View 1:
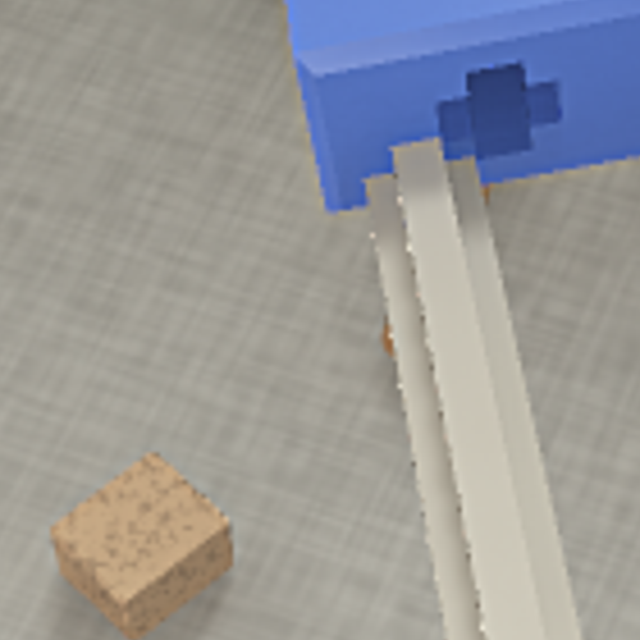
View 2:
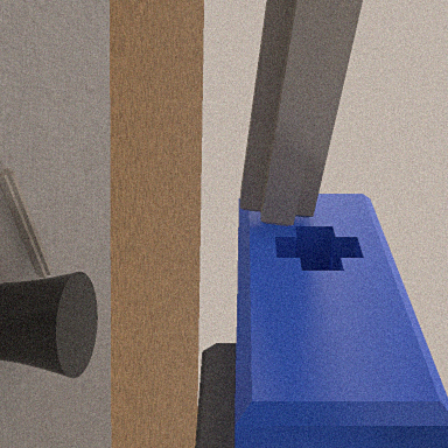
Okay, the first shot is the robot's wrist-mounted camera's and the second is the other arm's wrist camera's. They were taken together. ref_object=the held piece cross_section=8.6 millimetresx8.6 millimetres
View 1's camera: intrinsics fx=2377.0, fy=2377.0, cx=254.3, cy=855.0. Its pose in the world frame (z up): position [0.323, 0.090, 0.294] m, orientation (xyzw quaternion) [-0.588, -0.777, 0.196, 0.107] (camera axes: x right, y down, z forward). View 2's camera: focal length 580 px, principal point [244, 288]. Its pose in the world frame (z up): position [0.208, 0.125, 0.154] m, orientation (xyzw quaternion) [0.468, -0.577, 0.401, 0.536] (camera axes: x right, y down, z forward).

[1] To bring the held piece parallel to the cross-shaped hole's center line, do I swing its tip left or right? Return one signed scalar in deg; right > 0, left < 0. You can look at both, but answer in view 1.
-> +2
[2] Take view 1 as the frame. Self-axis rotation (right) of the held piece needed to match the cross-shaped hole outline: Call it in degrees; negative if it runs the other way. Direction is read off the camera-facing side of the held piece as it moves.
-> -1
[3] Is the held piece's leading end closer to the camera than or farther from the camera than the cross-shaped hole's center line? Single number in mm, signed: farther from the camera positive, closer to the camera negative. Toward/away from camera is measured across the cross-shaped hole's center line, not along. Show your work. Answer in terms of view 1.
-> View 1: tip at [420, 181], cross-shaped hole at [499, 112]
View 2: tip at [275, 208], cross-shaped hole at [318, 247]
Let g be the gap along the axis, d the offset away from view 1's camera, and s the offset to the right in view 1
s ≈ -6.7 mm
In view 1 it looks 3.8 mm out along the axis: 0.72 g + 0.69 d + 0.02 s = 3.8
In view 2 it looks -5.4 mm across the axis (right is positive): -0.99 d + 0.16 s = -5.4
Solving: g = 1.3 mm, d = 4.4 mm
So: +4.4
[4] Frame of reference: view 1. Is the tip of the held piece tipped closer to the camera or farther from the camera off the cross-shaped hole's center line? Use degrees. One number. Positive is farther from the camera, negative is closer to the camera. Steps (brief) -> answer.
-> Tip at [420, 181]
30 mm back along its center line: [476, 461]
If it were straight, that would be at [467, 497]
The difference has a component of 31.2 px closer to the camera
At about 8.32 px/mm, that's 31.2 / 8.32 = 3.8 mm
Its rear end leans asin(3.8 / 30) = 7° that way, so its tip points farther from the camera
So: +7
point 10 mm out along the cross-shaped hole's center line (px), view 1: [516, 212]
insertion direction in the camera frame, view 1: [-0.08, -0.88, 0.46]
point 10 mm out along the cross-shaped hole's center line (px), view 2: [325, 161]
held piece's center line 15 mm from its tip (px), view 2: [298, 80]
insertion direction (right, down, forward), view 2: [0.00, 0.82, 0.58]
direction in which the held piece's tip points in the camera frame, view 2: [-0.13, 0.79, 0.60]
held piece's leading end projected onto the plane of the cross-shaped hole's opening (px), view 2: [275, 218]
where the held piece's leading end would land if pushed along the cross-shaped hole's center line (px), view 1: [418, 169]
